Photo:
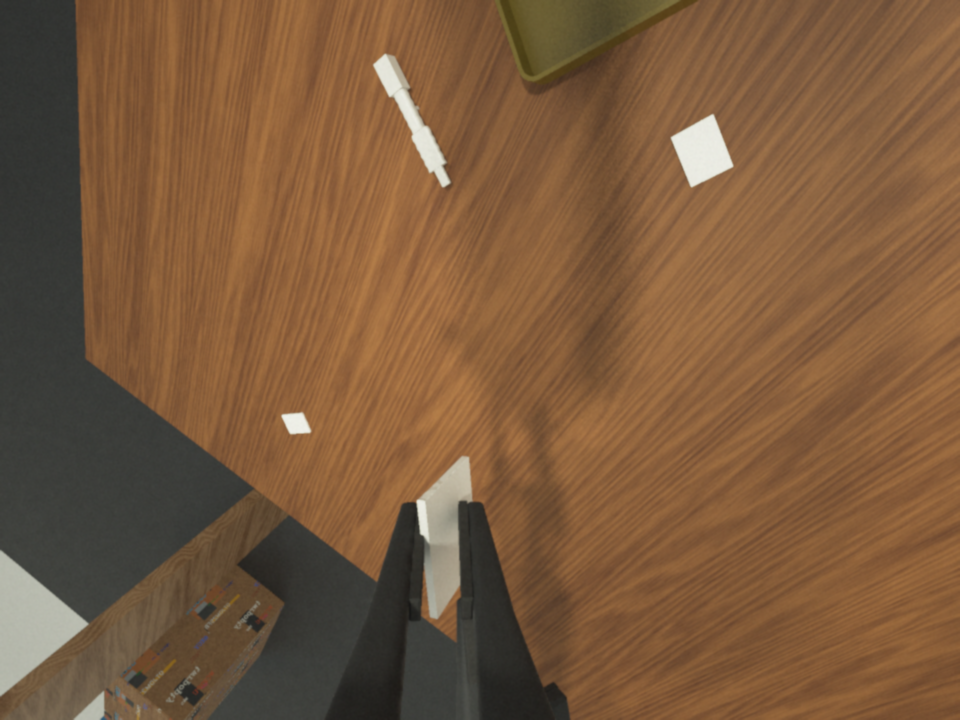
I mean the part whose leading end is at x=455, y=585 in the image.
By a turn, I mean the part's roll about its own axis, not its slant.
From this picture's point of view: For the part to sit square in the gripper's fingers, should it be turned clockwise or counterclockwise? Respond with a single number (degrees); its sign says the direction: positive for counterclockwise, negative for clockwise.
27
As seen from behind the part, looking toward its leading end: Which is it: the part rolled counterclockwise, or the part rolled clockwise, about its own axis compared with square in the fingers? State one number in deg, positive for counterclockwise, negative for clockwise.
-27
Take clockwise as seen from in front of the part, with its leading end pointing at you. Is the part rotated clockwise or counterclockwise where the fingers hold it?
counterclockwise
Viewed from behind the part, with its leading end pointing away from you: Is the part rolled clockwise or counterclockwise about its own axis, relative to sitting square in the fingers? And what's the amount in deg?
27° clockwise
